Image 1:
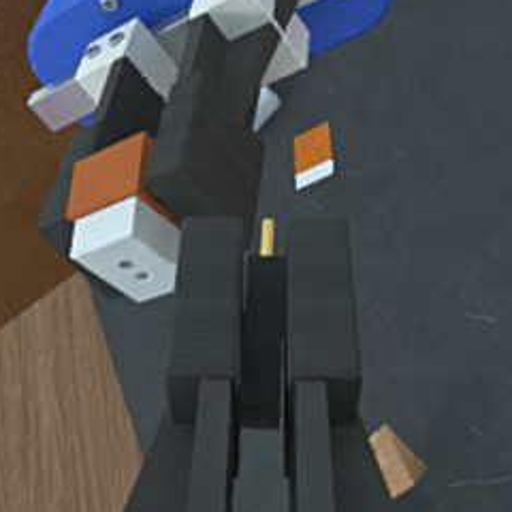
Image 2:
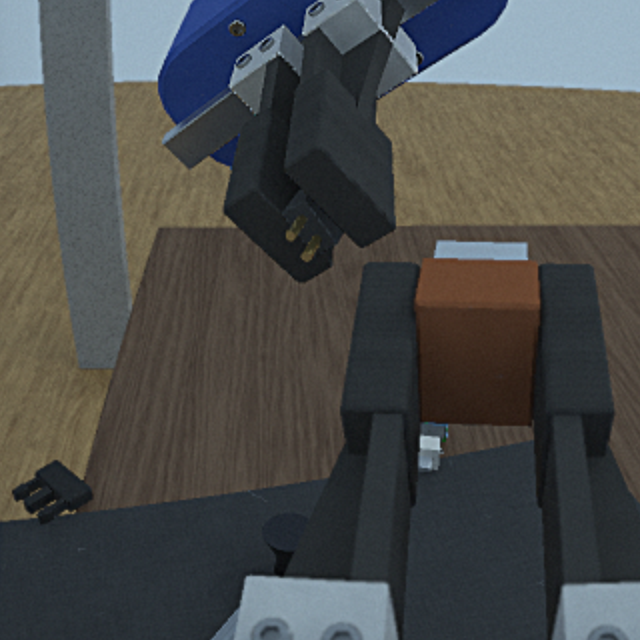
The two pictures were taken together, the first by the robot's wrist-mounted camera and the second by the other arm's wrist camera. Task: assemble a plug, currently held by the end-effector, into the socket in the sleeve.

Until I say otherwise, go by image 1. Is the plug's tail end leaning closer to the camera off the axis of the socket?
No

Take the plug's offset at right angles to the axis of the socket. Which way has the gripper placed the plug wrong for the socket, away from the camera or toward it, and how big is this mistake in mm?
Toward the camera, 26 mm.

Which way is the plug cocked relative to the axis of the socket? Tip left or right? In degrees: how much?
1° right

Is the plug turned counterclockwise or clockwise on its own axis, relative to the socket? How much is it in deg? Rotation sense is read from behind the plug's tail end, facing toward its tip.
33° clockwise

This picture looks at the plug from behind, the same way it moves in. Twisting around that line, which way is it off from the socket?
Clockwise.
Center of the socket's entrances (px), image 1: [135, 271]
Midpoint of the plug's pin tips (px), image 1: [268, 230]
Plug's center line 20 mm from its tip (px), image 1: [263, 337]
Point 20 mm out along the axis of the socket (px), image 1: [125, 362]
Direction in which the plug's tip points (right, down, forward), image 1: [0.05, -0.84, 0.54]
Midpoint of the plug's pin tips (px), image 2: [298, 246]
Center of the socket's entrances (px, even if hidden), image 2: [481, 292]
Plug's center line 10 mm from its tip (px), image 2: [312, 224]
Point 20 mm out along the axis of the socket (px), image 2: [484, 242]
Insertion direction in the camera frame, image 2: [-0.05, 0.46, -0.89]
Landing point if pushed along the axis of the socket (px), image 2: [291, 260]
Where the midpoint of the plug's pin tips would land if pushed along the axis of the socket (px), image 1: [268, 202]

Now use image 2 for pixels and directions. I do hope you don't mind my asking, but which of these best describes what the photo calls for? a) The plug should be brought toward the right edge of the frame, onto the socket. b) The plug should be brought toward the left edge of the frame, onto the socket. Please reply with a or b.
a

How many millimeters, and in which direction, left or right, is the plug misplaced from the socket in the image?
35 mm, left
